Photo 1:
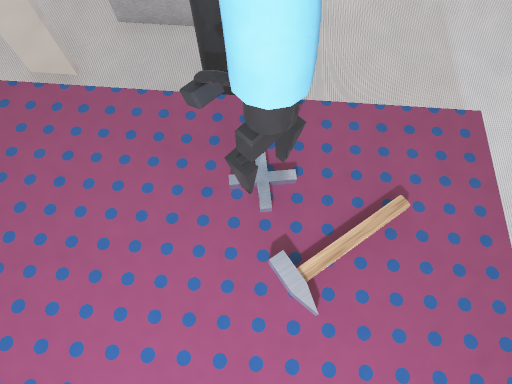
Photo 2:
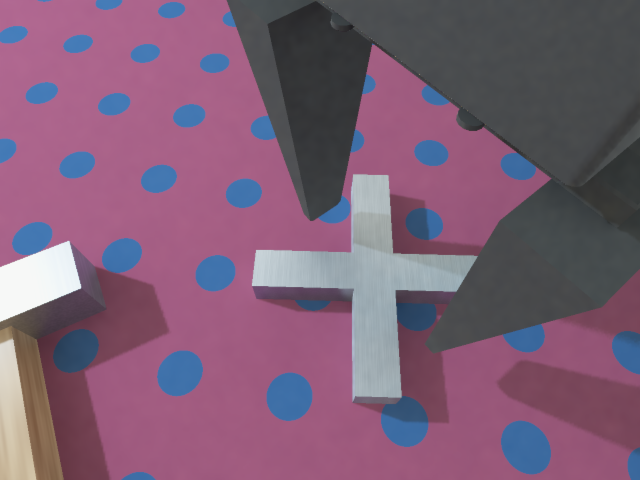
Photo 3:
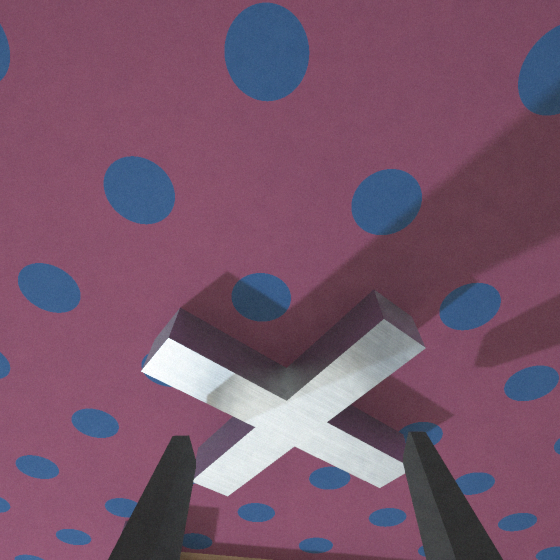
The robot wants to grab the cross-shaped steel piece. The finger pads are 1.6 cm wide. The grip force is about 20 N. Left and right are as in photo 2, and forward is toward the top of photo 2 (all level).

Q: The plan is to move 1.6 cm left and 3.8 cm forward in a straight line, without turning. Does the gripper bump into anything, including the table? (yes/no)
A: no
